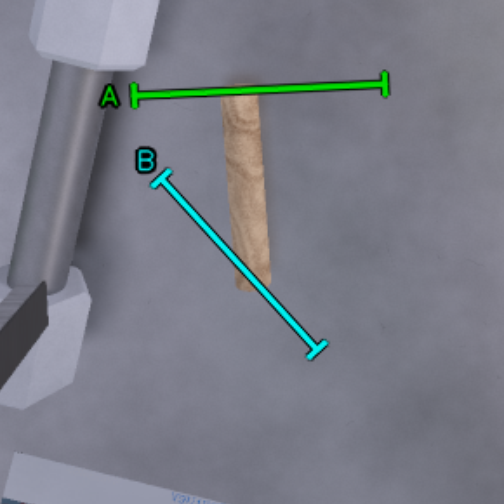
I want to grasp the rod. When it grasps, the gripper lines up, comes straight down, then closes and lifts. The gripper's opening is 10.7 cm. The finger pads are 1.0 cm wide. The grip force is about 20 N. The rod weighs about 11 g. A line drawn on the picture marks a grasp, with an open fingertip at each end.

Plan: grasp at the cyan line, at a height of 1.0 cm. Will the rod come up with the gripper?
No
